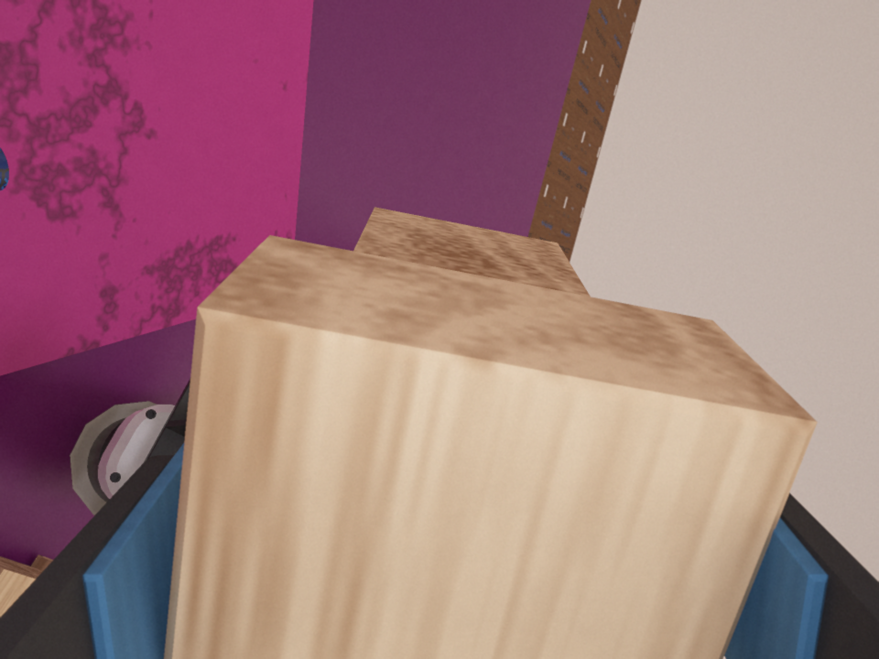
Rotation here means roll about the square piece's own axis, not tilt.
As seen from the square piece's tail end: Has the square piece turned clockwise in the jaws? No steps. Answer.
Yes
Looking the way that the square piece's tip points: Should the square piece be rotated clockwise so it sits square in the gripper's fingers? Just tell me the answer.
No
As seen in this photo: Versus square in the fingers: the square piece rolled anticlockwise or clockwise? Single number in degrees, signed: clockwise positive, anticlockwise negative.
11
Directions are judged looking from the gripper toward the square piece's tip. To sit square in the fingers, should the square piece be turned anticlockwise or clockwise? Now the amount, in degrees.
11° anticlockwise
